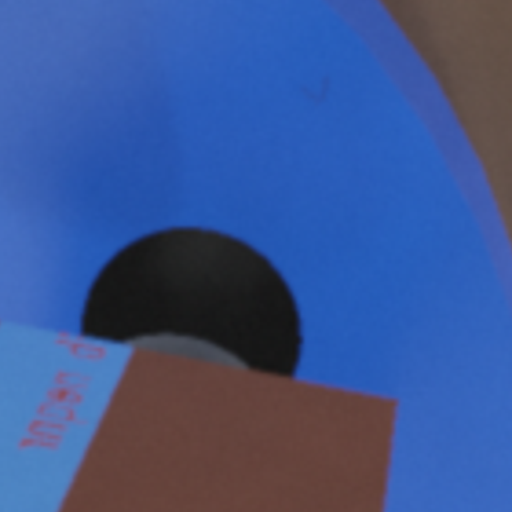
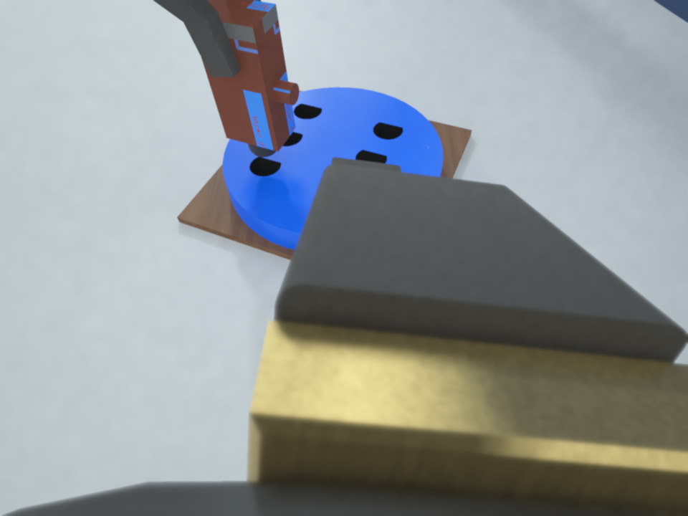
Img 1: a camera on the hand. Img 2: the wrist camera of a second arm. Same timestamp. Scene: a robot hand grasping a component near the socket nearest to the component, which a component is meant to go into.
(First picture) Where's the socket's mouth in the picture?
[190, 336]

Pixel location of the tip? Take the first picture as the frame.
[175, 428]

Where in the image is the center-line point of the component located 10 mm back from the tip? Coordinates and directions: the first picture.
[156, 477]

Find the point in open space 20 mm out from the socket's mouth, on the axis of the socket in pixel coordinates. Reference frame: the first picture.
[153, 430]

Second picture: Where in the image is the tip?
[265, 148]

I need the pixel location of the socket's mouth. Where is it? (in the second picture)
[265, 165]

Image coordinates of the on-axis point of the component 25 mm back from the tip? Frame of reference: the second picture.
[256, 112]

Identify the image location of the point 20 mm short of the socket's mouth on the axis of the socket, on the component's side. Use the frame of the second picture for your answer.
[259, 138]

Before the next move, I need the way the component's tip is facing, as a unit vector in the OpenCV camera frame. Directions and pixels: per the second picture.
[0.05, 0.58, 0.81]

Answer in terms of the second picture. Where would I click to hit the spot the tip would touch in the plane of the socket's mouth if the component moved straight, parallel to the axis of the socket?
[267, 160]

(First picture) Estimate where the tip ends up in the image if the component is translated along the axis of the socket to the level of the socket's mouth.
[190, 385]

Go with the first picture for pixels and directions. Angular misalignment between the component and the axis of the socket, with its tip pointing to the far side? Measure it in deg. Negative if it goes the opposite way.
+1

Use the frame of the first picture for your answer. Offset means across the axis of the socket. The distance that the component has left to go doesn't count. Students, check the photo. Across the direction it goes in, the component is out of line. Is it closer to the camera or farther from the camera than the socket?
Farther

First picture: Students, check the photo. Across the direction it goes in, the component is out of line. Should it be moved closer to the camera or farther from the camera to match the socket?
Closer

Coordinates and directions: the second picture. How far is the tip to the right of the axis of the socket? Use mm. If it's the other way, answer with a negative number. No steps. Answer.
+2
